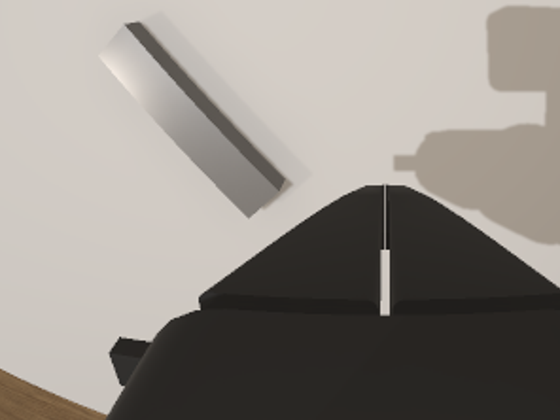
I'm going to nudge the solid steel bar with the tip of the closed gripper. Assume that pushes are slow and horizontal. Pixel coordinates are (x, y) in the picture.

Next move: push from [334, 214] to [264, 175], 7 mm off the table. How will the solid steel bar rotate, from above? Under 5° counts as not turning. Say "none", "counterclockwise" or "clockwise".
none
